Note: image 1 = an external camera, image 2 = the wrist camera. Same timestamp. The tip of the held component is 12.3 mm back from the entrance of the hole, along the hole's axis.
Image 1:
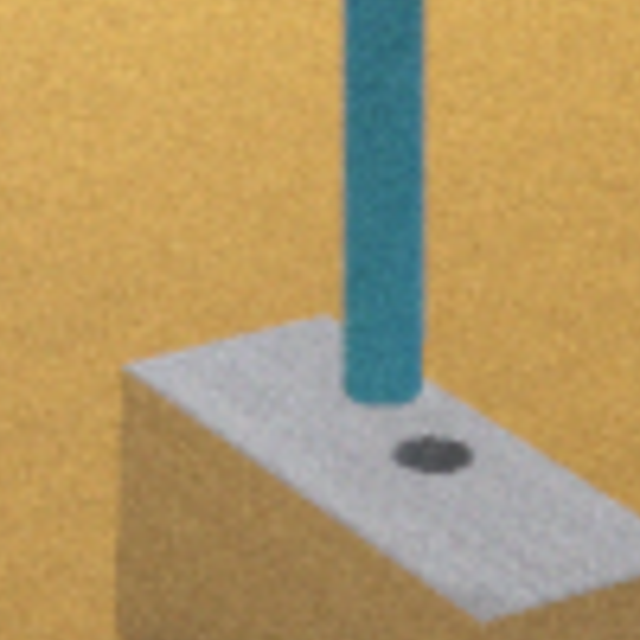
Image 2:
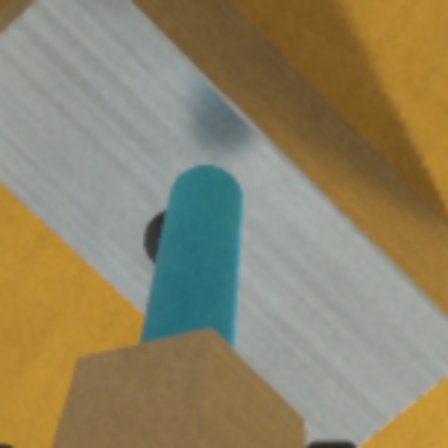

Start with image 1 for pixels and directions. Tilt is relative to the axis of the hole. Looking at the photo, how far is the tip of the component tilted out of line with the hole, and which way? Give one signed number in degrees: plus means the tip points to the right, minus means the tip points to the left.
3°

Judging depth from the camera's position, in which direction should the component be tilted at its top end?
Away from the camera's position

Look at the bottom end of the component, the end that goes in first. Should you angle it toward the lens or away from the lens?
toward

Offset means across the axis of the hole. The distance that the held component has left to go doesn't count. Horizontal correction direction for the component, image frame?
right

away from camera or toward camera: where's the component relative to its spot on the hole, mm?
toward camera, 10 mm

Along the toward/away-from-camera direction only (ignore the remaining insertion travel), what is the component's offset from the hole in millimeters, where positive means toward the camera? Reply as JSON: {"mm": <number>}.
{"mm": 10}
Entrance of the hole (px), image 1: x=433, y=454
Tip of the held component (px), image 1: x=383, y=388
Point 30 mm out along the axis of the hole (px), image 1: x=452, y=195
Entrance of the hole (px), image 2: x=180, y=241
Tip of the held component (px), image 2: x=206, y=200
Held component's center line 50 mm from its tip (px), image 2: x=181, y=390
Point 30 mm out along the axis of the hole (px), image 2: x=151, y=359
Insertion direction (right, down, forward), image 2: [0.01, -0.38, 0.93]
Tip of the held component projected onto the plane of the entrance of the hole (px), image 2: x=214, y=160
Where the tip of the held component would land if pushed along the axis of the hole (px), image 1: x=376, y=493
